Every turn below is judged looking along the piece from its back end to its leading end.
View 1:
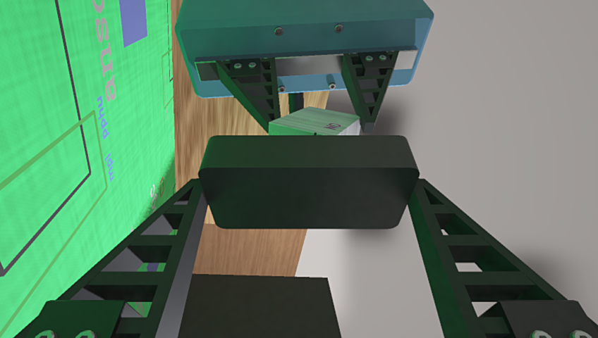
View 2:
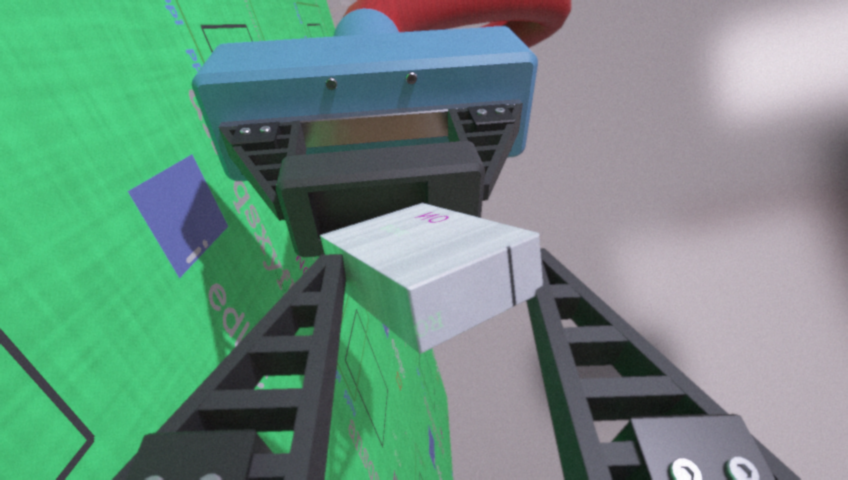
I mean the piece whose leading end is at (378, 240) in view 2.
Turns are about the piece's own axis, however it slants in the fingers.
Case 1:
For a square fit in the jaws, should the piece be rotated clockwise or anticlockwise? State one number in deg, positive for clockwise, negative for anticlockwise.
9
